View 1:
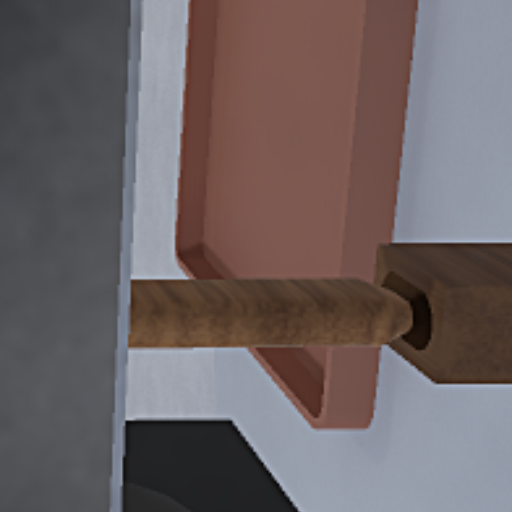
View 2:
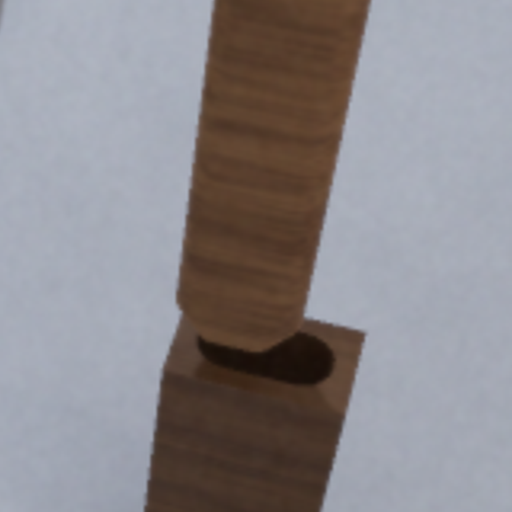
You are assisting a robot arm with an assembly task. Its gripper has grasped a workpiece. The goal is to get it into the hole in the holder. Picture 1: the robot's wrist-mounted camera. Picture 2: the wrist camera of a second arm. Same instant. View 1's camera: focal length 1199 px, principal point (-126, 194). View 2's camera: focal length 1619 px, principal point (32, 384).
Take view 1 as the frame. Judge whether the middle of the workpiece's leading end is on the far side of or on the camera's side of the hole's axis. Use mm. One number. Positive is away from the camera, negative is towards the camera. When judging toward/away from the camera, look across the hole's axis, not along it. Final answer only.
-3.7
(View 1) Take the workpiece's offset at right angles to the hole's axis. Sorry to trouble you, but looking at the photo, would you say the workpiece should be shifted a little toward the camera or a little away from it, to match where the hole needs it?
away
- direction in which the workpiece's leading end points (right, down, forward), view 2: [-0.02, 0.67, 0.74]
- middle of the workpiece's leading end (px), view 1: (398, 310)
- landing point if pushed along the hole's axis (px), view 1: (418, 310)
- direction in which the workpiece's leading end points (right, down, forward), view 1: [1.00, -0.01, 0.01]
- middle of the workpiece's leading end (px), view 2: (234, 334)
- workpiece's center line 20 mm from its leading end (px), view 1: (244, 312)
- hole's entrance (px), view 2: (265, 350)
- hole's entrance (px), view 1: (405, 310)
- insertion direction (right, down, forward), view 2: [-0.03, 0.67, 0.74]
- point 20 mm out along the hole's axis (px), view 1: (254, 312)
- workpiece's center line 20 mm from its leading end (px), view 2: (258, 194)
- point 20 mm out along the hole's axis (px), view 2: (292, 213)
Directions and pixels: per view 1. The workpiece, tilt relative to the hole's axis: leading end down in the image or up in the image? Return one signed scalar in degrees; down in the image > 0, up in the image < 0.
0
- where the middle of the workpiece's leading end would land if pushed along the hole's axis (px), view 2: (231, 350)
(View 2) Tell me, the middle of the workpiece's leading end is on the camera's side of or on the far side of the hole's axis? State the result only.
camera's side
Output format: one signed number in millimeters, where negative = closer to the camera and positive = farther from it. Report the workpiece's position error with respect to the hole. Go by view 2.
-0.9
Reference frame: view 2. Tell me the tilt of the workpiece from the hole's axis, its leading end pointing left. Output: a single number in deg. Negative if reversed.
0
